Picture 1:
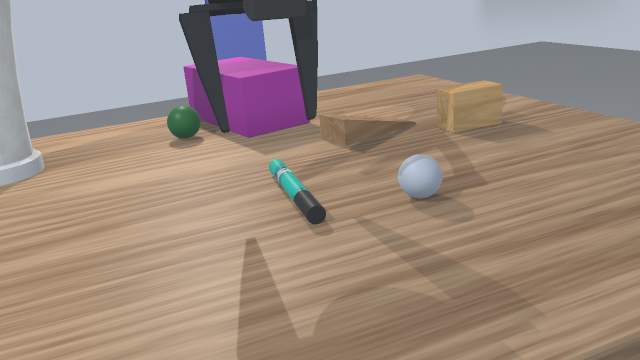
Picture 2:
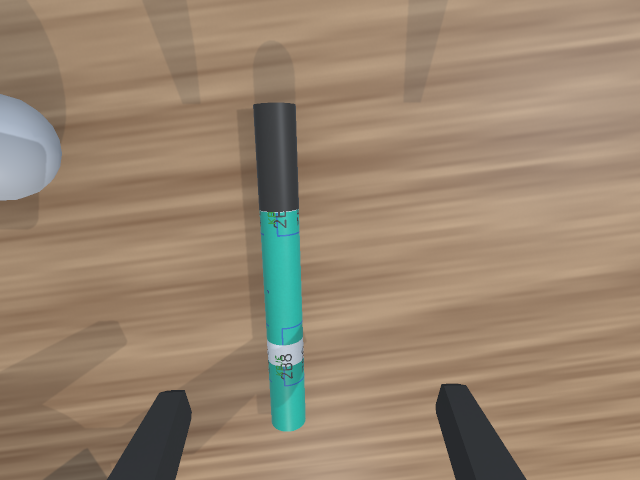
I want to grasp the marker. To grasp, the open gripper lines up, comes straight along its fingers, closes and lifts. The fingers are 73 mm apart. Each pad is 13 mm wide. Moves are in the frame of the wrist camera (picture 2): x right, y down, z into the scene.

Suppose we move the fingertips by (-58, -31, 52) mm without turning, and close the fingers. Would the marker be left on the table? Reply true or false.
true

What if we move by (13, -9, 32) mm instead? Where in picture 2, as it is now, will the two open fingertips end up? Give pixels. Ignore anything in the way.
(251, 341) and (445, 337)

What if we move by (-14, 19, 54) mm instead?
(199, 392) and (368, 388)
